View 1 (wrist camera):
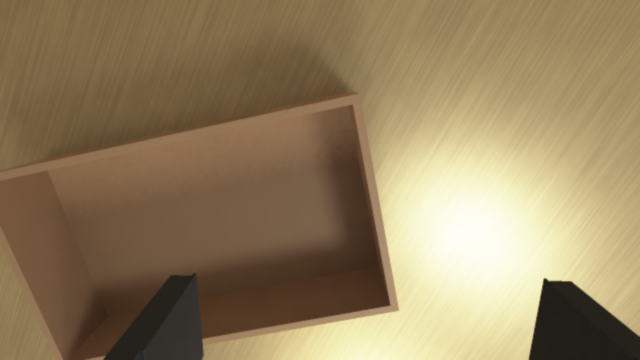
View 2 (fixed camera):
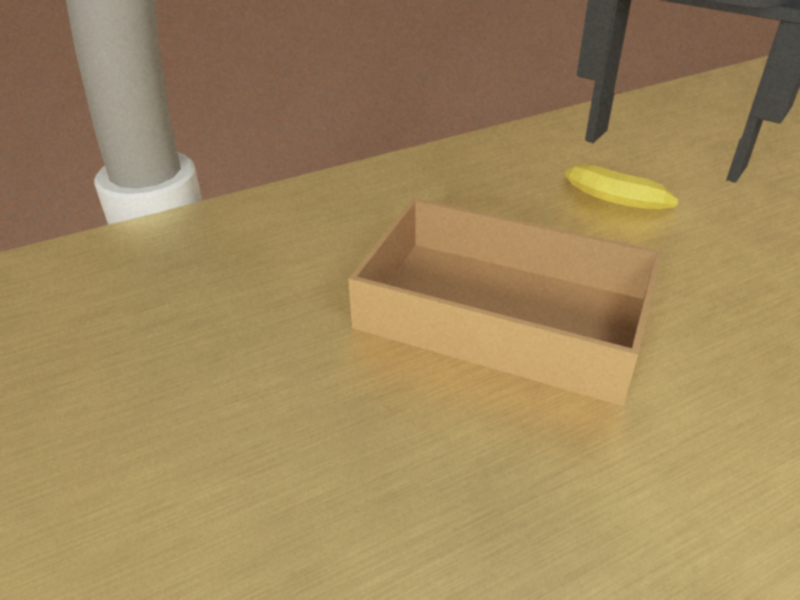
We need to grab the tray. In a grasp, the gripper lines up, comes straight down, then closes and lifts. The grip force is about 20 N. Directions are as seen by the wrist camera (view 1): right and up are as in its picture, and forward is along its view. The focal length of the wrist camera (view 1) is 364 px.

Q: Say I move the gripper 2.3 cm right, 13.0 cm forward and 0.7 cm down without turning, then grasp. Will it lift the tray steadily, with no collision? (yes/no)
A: yes

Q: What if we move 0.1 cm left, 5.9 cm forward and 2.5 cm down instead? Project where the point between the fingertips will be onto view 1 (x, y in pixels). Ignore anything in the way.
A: (345, 323)
